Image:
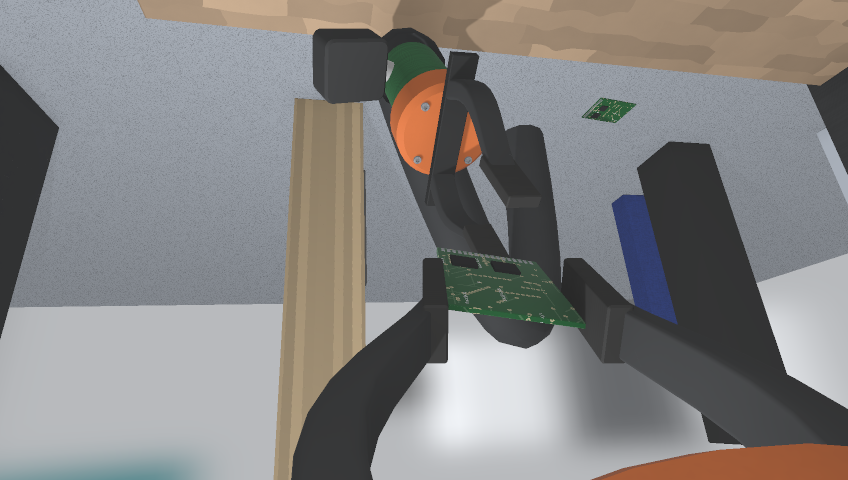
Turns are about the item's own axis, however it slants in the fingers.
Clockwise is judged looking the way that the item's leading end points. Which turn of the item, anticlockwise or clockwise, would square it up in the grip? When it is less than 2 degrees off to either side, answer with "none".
Anticlockwise
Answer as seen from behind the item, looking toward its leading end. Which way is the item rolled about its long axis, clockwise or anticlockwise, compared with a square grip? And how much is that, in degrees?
Clockwise, 9.4 degrees
